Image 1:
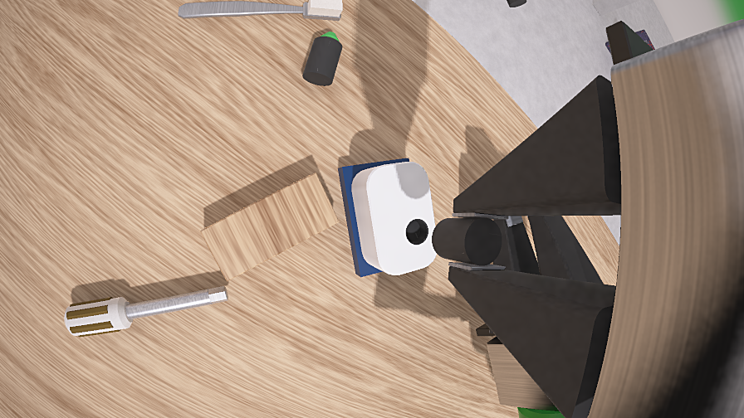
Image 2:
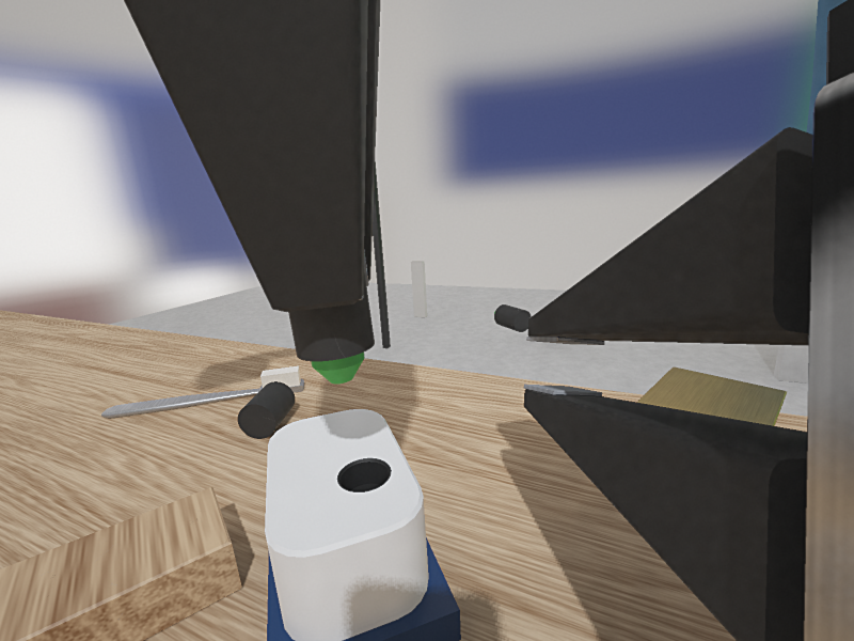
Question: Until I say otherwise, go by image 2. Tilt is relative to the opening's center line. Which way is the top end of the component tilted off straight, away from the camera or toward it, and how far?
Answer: Away from the camera, 3 degrees
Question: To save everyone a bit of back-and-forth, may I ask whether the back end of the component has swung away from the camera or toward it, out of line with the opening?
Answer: Away
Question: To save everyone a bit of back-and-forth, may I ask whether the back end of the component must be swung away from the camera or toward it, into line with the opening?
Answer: Toward
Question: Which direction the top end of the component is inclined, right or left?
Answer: It is inclined to the left.
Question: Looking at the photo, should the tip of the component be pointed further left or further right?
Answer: It should be pointed further left.
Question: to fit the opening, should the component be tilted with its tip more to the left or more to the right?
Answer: left
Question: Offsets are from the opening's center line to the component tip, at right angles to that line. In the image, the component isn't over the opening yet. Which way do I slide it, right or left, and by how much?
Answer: Right, 3 mm
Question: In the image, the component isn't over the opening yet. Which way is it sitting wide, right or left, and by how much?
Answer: Left, 3 mm
